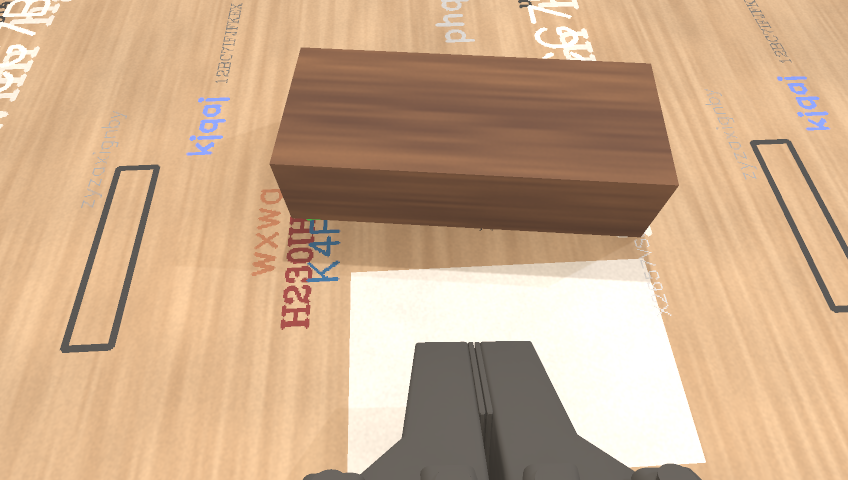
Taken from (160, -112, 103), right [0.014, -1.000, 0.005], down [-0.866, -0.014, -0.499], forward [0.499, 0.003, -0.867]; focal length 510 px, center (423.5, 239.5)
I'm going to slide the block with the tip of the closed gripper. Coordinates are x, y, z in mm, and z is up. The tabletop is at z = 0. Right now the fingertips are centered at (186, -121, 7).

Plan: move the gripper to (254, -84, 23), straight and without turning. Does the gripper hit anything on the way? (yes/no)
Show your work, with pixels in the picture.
Path of the gripper's tip: (472, 375) to (305, 59)
Height above the table: 7 mm to 23 mm
After 39 mm, a finger hits the block at (433, 172).
Answer: yes

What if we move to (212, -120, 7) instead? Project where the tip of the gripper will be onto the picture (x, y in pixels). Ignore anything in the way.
(463, 255)
